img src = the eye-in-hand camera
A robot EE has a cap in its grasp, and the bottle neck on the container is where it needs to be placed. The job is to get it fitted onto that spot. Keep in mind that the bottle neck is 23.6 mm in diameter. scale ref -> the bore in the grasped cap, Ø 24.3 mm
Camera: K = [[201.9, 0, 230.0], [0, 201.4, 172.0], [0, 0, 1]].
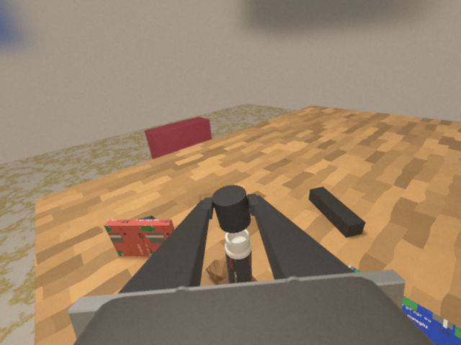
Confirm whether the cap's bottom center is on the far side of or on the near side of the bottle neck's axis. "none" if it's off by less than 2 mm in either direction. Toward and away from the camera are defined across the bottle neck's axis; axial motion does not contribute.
near side
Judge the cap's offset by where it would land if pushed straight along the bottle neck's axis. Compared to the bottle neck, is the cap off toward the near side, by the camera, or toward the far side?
Toward the near side, 6.6 mm.
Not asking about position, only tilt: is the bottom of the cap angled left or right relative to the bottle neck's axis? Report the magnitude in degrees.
right, 7°
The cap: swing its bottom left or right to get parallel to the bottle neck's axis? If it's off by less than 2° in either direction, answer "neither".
left
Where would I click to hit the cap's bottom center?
[235, 221]
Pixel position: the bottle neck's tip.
[237, 235]
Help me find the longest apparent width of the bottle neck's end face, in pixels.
23 px
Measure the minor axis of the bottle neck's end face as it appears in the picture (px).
18 px
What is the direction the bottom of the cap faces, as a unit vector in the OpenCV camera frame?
[0.19, 0.86, 0.48]
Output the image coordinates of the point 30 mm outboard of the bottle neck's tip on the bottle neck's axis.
[235, 211]
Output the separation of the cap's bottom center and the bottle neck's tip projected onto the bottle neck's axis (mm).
24.7 mm
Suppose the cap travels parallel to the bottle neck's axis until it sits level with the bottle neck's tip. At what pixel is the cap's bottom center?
[236, 240]
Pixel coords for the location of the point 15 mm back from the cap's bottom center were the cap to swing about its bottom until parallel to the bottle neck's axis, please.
[234, 207]
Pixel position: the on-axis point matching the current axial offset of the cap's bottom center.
[235, 216]
